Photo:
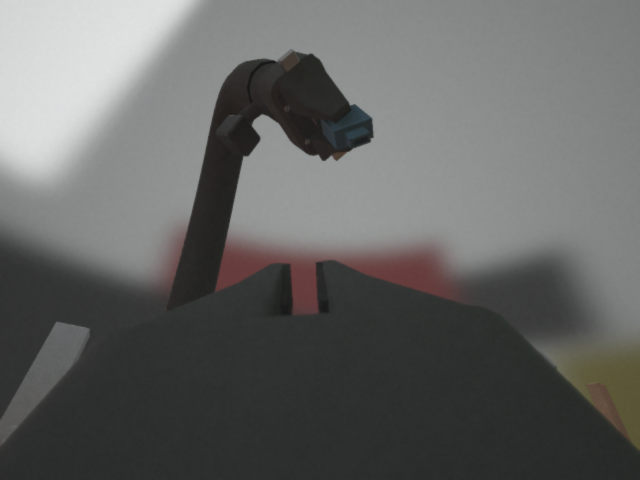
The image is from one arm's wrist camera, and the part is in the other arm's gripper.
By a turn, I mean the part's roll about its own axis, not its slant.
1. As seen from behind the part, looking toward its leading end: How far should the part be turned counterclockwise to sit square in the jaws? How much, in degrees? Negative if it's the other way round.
-17
